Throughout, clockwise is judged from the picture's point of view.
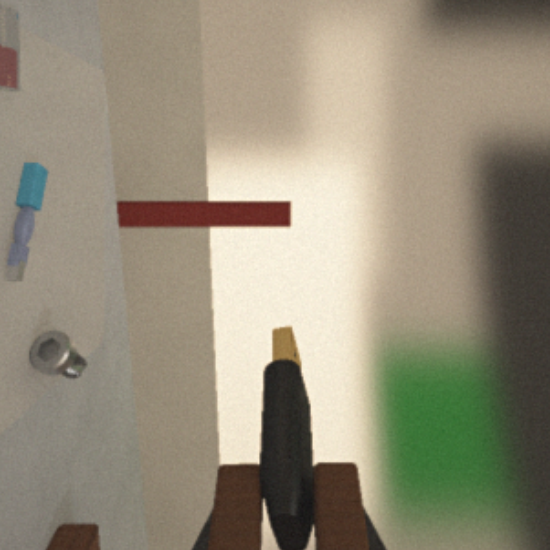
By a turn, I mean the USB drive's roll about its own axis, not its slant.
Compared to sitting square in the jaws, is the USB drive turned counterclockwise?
Yes
